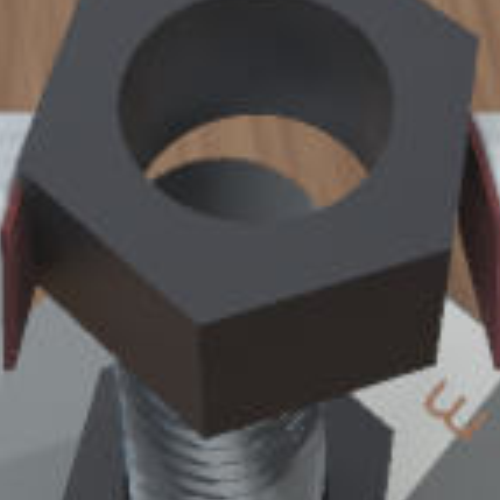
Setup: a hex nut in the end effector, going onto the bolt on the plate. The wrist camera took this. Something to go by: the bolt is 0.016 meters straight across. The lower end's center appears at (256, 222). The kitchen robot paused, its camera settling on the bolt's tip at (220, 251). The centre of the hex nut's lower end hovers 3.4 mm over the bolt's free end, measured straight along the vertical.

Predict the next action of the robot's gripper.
Move the hex nut 2.5 mm to the left. Then push it straight on.
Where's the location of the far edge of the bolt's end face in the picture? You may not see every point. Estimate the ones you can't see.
(219, 158)
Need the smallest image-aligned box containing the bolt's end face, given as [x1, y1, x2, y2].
[113, 158, 327, 354]
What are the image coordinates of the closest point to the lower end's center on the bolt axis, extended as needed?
(219, 223)
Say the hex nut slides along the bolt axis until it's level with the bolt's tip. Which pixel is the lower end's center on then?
(256, 250)
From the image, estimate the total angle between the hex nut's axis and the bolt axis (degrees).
0°
